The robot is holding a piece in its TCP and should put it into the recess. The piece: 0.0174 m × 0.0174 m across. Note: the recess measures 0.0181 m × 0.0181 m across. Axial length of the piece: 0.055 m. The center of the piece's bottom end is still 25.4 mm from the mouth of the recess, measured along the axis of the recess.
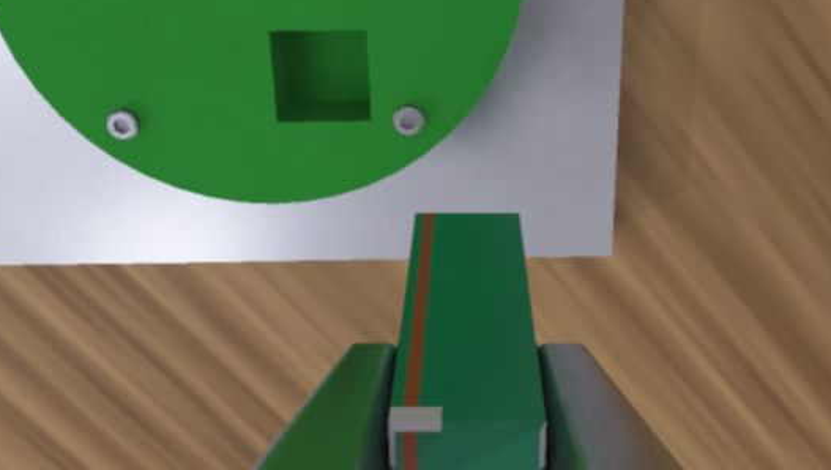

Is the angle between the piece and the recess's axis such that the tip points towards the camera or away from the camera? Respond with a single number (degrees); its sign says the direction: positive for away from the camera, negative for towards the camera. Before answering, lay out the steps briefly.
If it were straight, the piece would be seen about 30° from end-on
It's seen about 28° from end-on
Its tail end leans 30 - 28 = 2° towards the camera, so its tip points away from the camera
So: 2
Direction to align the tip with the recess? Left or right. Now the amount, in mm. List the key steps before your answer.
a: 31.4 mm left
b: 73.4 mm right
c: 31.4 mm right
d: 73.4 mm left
Tip at (467, 257), recess at (320, 76)
Gap along the axis ≈ 25.4 mm
Pushed straight in, it lands at (466, 191)
Its miss has a component of 163.2 px right
Scale that way ≈ 5.19 px/mm
Offset = 163.2 / 5.19 = 31.4 mm
So: a
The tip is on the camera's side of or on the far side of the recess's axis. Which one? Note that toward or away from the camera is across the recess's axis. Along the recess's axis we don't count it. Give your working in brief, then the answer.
Tip at (467, 257), recess at (320, 76)
Gap along the axis ≈ 25.4 mm
Pushed straight in, it lands at (466, 191)
Its miss has a component of 88.5 px away from the camera
Scale that way ≈ 4.78 px/mm
Offset = 88.5 / 4.78 = 18.5 mm
So: far side
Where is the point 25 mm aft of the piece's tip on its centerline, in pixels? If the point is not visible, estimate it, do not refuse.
(467, 341)
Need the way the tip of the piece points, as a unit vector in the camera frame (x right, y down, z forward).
[0.00, -0.30, 0.95]
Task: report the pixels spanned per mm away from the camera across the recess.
5.0
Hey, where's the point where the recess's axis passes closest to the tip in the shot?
(297, 127)
